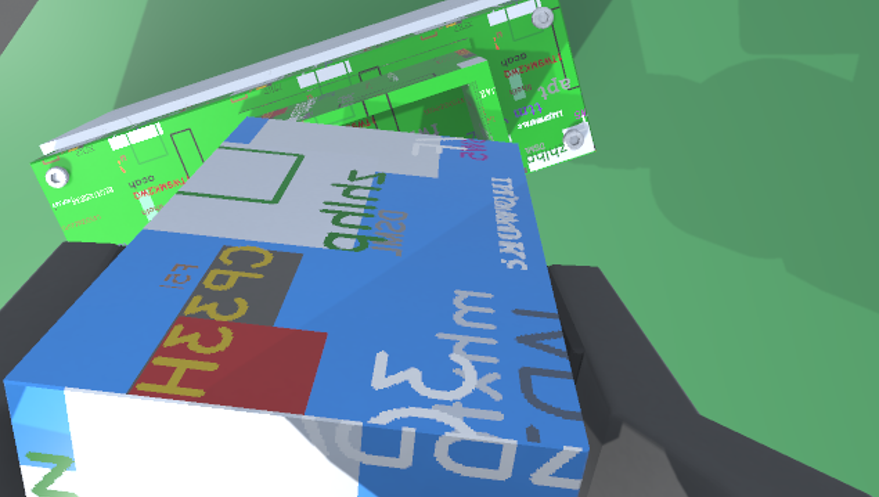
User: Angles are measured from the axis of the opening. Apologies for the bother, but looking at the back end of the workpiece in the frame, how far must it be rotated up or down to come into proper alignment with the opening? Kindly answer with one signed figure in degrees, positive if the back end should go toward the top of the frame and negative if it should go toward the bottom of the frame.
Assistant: +8°

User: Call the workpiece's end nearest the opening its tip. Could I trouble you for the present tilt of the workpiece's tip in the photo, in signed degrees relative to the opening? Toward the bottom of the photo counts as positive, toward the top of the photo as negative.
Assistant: -8°

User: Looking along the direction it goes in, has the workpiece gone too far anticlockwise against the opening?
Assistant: No

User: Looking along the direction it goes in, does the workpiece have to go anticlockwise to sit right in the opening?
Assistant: Yes

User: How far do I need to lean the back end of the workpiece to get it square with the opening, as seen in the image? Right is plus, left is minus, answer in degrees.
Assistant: 8°

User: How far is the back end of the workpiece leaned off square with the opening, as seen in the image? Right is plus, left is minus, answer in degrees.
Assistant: -8°

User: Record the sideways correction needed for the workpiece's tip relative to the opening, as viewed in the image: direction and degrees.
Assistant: Left, 8°

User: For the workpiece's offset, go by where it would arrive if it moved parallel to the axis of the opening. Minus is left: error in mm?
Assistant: -1 mm

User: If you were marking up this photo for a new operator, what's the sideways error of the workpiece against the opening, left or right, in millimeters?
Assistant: Left, 1 mm

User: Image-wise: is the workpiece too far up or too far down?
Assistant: Too far up

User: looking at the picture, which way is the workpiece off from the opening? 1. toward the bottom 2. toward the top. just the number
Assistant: 2

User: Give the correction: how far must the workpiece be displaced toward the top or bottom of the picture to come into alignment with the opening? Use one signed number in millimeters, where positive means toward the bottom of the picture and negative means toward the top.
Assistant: +5 mm
